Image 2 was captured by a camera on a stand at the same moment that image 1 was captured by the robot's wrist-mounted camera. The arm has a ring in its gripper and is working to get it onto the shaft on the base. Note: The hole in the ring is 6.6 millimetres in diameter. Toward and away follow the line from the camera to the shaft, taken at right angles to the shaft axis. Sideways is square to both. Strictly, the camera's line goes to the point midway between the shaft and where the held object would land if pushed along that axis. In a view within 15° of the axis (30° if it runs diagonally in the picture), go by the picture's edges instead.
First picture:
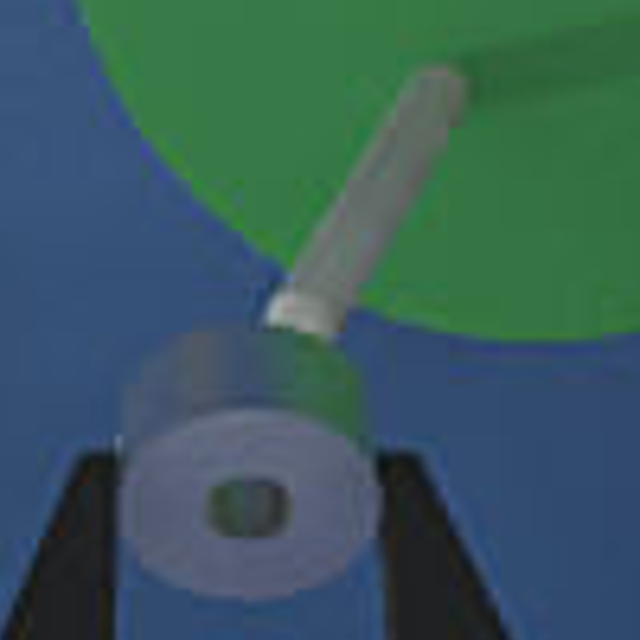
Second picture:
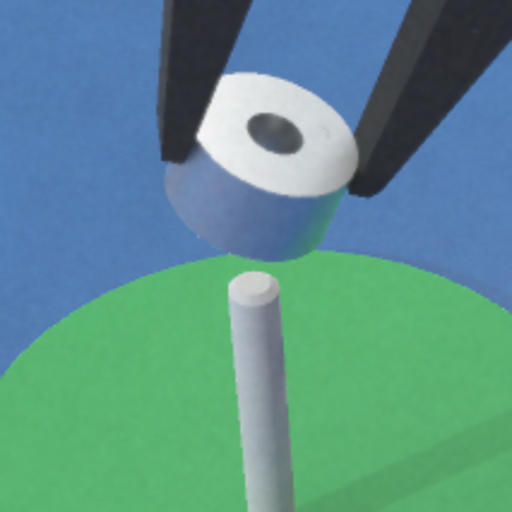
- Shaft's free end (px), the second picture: (253, 282)
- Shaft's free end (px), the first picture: (298, 329)
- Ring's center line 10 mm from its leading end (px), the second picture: (273, 137)

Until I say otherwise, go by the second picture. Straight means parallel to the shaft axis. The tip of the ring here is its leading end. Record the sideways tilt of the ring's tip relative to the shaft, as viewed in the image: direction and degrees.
Left, 21°

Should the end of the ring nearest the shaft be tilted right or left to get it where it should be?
right
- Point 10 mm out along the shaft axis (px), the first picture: (257, 397)

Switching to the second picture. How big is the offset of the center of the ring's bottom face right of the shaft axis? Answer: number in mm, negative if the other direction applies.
0.0

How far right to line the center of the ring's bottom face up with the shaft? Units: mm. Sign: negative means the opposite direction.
0.0
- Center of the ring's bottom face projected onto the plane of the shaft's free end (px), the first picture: (298, 331)
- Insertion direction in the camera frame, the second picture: [0.01, 0.66, 0.75]
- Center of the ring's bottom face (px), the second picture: (246, 201)

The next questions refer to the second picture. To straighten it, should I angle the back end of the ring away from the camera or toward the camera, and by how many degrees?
Away from the camera, 3 degrees

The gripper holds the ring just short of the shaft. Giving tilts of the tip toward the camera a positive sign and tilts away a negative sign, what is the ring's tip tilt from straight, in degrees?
-3°
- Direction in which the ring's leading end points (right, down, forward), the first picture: [0.00, -0.43, 0.90]
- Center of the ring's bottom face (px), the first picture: (246, 416)
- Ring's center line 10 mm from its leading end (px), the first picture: (249, 503)
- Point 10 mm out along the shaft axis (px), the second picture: (247, 217)
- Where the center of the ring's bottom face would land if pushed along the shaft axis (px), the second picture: (253, 283)
